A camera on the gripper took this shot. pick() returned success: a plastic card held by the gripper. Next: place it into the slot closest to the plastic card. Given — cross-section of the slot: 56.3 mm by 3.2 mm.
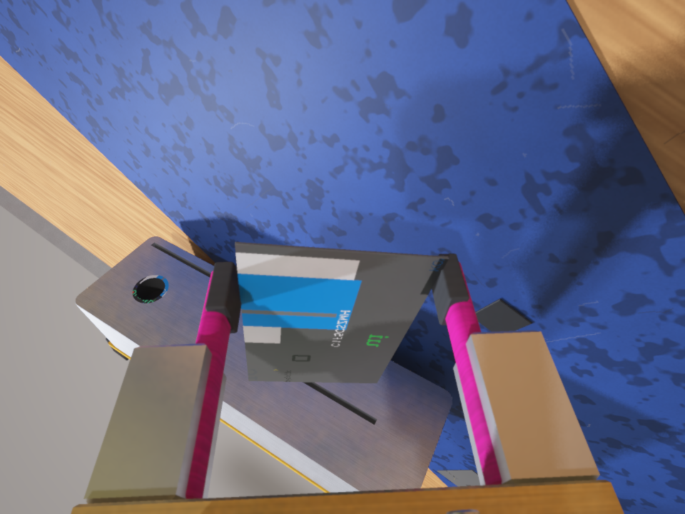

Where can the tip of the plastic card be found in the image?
x=314, y=381
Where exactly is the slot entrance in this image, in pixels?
x=329, y=394
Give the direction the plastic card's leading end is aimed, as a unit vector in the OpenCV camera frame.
[-0.15, 0.63, 0.76]
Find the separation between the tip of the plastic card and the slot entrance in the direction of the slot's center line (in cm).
4.82
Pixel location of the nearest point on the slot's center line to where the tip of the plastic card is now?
x=330, y=355
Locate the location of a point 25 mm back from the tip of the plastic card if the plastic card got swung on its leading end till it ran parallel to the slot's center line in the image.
x=313, y=355
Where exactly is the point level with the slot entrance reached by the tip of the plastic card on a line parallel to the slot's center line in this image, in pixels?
x=315, y=416
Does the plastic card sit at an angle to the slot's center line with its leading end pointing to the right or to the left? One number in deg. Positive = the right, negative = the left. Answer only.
-6
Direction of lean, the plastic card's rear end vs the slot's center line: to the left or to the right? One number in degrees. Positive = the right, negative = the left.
6
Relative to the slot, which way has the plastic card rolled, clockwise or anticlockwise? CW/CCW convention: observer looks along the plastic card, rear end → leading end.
anticlockwise
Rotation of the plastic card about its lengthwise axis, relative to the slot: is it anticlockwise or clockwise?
anticlockwise
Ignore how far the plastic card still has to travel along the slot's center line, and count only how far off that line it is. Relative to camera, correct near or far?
Far
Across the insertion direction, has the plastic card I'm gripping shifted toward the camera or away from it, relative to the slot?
It has shifted toward the camera.
